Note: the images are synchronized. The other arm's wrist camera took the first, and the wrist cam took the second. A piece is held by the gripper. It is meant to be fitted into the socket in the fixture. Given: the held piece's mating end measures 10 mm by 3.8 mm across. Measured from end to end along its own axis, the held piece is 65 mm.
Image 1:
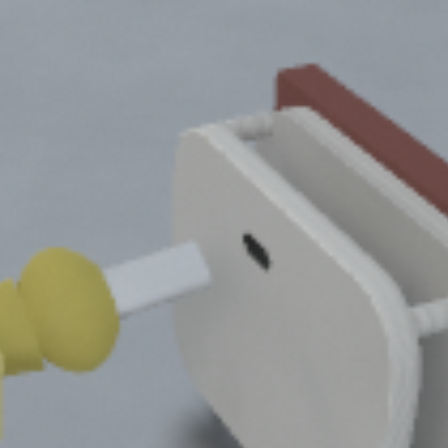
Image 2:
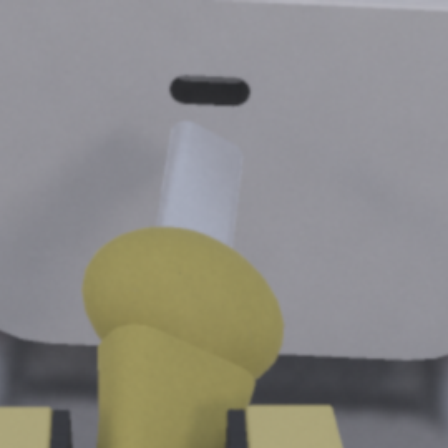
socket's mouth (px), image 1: (256, 251)
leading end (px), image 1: (202, 263)
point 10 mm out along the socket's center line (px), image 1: (208, 262)
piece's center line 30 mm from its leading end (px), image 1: (51, 315)
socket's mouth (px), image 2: (209, 90)
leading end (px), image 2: (207, 142)
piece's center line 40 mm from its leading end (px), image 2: (171, 406)
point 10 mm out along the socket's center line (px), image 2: (207, 136)
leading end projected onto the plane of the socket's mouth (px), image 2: (209, 90)
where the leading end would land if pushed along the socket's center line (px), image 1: (256, 250)

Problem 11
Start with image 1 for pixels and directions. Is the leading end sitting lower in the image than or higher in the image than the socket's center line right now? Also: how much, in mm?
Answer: higher, 0.1 mm

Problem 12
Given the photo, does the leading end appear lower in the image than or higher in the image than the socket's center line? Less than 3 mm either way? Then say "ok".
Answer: ok

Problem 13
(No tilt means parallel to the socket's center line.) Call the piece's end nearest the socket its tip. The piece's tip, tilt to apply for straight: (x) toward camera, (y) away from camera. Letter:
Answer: y

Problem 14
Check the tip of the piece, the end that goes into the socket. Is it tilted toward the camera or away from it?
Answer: Toward the camera

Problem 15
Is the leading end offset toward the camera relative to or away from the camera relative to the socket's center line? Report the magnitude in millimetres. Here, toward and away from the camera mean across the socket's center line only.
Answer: toward, 0.1 mm

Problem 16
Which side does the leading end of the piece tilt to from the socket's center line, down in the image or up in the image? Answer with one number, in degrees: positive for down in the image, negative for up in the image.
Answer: -5

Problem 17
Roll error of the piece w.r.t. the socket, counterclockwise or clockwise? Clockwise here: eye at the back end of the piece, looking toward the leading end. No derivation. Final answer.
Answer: clockwise
